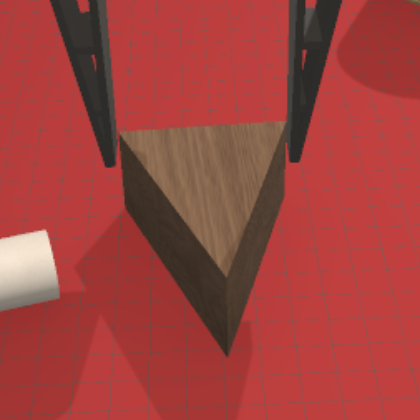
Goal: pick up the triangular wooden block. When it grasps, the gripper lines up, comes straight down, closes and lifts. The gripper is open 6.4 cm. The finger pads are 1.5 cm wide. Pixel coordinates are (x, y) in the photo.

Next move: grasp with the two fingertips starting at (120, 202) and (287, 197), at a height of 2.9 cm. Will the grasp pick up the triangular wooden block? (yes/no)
yes
